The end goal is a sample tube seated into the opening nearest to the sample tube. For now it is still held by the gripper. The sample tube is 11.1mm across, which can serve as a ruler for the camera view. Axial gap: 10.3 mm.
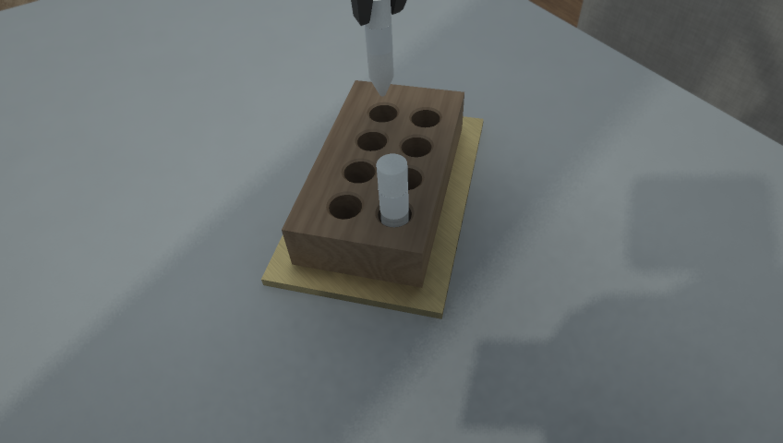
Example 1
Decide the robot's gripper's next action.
It's lined up and straight, so guide it straight in.
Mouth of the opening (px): (383, 112)
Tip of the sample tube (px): (382, 94)
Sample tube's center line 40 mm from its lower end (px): (377, 11)
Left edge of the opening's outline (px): (369, 112)
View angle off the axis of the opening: 53°
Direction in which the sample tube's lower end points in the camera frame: [0.04, 0.66, 0.75]
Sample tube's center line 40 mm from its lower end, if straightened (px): (377, 11)
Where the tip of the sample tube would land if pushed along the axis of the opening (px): (383, 112)
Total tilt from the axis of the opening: 0°
